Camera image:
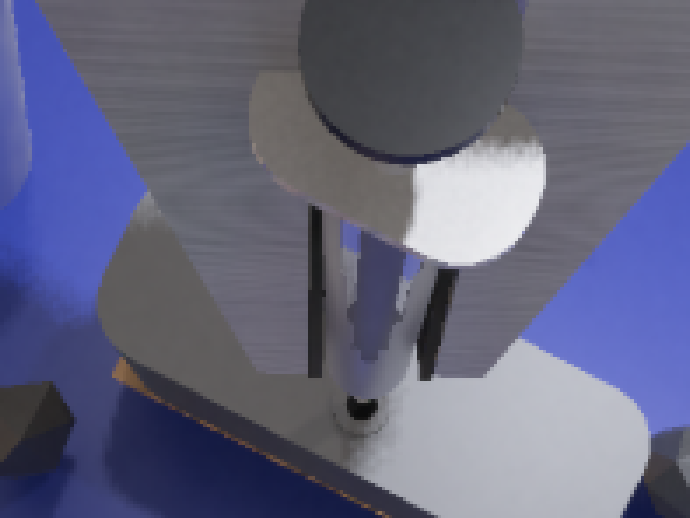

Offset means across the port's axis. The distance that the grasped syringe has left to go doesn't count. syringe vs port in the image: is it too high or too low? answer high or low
high
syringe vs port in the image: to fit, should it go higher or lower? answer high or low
low
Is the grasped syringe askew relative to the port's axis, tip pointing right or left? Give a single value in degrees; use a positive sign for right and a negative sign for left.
1
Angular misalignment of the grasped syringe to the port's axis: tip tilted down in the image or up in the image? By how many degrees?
0°
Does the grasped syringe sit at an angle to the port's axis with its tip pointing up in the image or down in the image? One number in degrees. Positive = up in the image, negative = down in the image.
0
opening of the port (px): [361, 404]
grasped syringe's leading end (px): [363, 389]
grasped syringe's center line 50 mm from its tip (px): [375, 300]
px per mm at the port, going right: 5.3
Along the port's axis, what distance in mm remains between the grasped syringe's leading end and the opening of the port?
Can't tell exactly when looking along the axis: probably 0 to 11 mm. A side view would help.
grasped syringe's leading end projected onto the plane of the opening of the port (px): [362, 397]
